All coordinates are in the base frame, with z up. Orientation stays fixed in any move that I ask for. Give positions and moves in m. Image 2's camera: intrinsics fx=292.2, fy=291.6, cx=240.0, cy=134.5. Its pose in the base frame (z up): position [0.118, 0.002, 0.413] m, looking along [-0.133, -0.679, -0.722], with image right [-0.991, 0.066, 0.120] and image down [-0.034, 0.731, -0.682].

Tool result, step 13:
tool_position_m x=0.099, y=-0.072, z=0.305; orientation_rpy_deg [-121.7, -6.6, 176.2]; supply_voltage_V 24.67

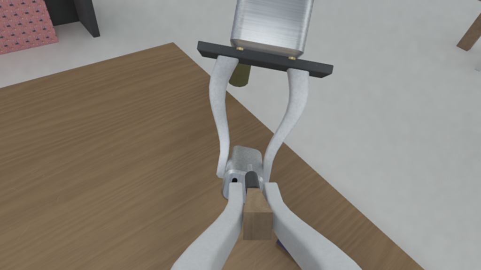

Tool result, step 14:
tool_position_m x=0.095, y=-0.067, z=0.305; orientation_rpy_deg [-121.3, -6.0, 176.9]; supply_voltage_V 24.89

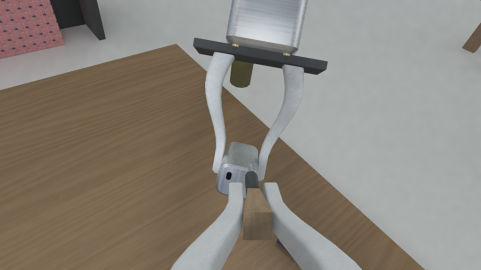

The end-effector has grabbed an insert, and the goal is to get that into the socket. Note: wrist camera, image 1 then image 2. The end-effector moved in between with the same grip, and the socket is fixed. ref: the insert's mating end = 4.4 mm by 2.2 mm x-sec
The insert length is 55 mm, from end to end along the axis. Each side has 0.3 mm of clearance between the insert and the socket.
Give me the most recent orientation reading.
[-121.3, -6.0, 176.9]

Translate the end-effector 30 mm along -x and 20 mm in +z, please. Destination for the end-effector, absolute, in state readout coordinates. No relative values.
x=0.065, y=-0.067, z=0.325

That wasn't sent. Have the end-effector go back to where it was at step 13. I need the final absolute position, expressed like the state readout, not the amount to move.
x=0.099, y=-0.072, z=0.305
